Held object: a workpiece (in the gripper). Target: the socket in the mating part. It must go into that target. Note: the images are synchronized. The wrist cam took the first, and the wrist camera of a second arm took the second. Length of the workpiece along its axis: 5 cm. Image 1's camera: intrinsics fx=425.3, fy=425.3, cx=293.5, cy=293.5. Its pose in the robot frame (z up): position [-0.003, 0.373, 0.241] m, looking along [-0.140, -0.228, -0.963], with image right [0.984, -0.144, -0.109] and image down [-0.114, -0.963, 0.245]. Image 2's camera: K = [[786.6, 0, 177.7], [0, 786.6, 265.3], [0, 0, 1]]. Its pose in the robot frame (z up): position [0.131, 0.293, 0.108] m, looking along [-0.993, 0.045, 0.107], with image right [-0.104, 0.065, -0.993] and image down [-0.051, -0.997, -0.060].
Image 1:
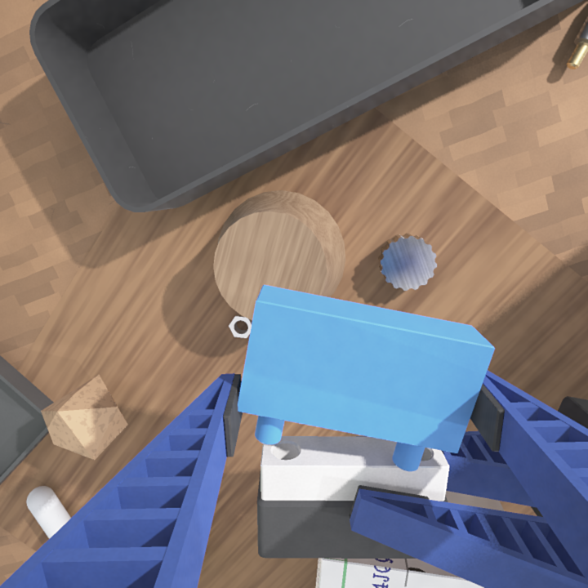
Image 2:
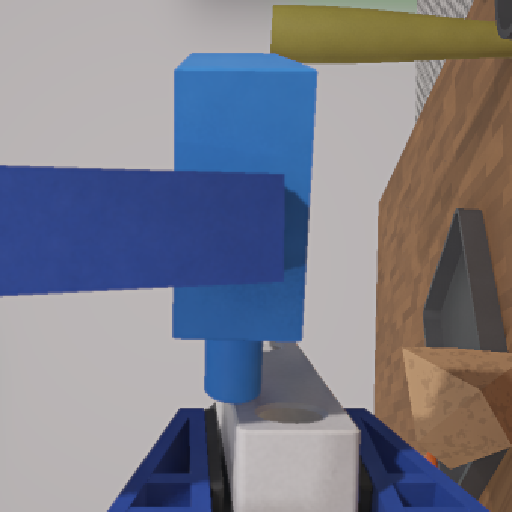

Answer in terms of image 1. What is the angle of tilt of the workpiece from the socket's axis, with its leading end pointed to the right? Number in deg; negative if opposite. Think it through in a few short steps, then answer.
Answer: Leading end at (336, 450)
30 mm back along its center line: (356, 371)
If it were straight, that would be at (340, 370)
The difference has a component of 16.9 px to the right
At about 3.18 px/mm, that's 16.9 / 3.18 = 5.3 mm
Its back end leans asin(5.3 / 30) = 10° that way, so its leading end points to the left
Answer: -10
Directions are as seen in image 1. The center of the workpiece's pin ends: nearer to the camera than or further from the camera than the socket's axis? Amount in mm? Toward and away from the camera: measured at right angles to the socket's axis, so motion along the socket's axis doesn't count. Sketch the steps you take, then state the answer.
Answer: Image 1: leading end at (336, 450), socket at (352, 450)
Image 2: leading end at (229, 336), socket at (272, 373)
Let g be the gap along the axis, d the offset away from image 1's camera, and s the offset to the right in image 1
s ≈ -5.4 mm
In image 1 it looks -0.6 mm out along the axis: 0.8 g + 0.6 d + 0.01 s = -0.6
In image 2 it looks -7.9 mm across the axis (right is positive): 1.0 d - 0.03 s = -7.9
Solving: g = 5.4 mm, d = -8.1 mm
Answer: 8.1 mm nearer
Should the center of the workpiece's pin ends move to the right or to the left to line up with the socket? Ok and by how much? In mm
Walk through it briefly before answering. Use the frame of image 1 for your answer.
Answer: Leading end at (336, 450), socket at (352, 450)
Gap along the axis ≈ 5.3 mm
Pushed straight in, it lands at (335, 463)
Its miss has a component of 15.7 px to the left
Scale that way ≈ 2.89 px/mm
Offset = 15.7 / 2.89 = 5.4 mm
Answer: 5.4 mm right
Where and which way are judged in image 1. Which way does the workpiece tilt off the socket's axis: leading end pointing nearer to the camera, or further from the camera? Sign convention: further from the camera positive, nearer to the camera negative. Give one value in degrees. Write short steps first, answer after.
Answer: Leading end at (336, 450)
30 mm back along its center line: (356, 371)
If it were straight, that would be at (340, 370)
The difference has a component of 1.5 px further from the camera
At about 1.45 px/mm, that's 1.5 / 1.45 = 1.0 mm
Its back end leans asin(1.0 / 30) = 2° that way, so its leading end points nearer to the camera
Answer: -2
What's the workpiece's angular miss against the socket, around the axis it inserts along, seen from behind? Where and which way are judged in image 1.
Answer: 2 degrees clockwise
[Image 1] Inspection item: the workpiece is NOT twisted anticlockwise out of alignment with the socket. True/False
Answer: True
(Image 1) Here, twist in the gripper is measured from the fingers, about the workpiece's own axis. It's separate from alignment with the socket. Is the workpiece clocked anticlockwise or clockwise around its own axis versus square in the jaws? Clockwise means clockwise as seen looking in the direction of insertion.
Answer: Clockwise
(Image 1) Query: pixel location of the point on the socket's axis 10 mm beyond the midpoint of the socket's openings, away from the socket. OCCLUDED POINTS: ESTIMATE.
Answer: (353, 426)
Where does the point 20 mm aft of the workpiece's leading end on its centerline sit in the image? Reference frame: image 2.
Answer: (232, 231)
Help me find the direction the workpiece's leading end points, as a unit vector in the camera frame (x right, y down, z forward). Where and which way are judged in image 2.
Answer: [-0.01, 0.96, 0.29]
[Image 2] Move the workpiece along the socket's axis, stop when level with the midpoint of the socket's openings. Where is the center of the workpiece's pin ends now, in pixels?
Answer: (229, 364)
